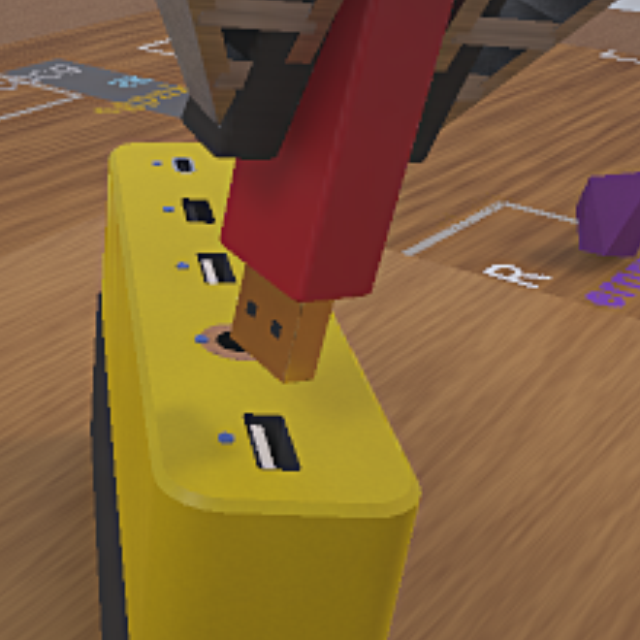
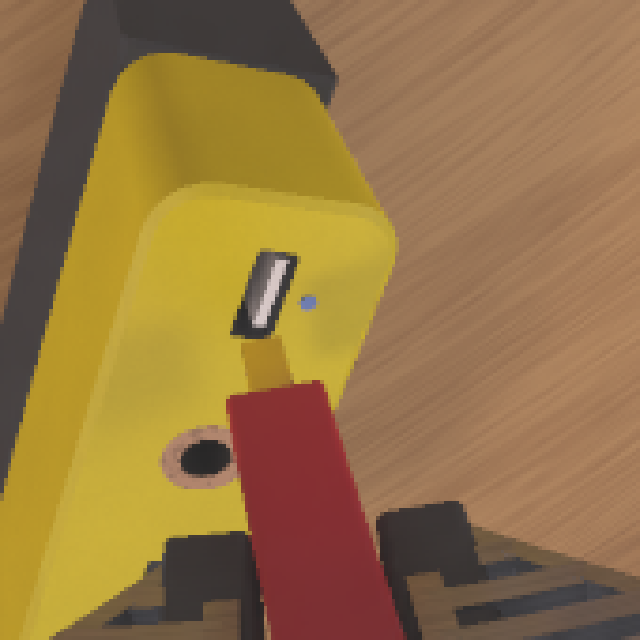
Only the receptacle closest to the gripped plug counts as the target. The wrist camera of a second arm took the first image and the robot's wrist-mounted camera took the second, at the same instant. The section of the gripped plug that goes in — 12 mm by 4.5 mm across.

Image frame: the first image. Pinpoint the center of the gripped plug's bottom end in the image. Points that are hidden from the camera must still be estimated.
(270, 358)
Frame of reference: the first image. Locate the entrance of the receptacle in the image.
(270, 441)
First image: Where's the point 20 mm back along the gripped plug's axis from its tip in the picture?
(306, 204)
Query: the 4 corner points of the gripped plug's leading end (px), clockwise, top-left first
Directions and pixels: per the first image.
(228, 337), (259, 333), (314, 380), (281, 385)
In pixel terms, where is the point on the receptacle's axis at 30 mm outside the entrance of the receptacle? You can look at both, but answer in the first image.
(305, 207)
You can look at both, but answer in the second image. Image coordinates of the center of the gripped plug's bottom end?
(266, 378)
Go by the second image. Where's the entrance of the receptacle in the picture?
(264, 296)
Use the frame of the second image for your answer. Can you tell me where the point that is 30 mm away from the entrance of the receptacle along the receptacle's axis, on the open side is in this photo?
(331, 470)
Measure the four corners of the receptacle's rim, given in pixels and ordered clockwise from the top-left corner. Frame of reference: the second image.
(258, 249), (301, 254), (270, 341), (228, 336)
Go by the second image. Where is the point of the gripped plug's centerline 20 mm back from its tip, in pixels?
(295, 498)
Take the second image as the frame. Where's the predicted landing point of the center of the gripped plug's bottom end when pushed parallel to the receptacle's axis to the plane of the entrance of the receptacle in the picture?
(251, 335)
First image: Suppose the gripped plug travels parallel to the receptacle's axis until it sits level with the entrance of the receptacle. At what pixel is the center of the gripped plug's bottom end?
(261, 416)
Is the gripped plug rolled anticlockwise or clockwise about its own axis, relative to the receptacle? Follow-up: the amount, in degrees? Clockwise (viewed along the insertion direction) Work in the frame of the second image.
23 degrees anticlockwise
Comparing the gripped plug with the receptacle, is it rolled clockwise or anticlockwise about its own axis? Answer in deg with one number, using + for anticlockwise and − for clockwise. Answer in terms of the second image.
23
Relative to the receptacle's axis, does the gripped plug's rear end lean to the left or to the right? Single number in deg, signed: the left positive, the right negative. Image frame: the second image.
3
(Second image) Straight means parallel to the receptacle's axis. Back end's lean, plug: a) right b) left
b
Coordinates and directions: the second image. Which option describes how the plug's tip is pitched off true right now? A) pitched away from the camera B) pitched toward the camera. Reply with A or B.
A
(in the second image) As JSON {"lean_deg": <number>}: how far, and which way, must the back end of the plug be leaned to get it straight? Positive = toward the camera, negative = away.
{"lean_deg": -3}
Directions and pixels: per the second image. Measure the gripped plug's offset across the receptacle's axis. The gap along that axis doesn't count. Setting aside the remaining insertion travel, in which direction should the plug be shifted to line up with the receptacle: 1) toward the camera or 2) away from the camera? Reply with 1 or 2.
1
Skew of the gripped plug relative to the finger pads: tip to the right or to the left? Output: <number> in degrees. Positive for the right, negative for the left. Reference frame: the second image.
-4
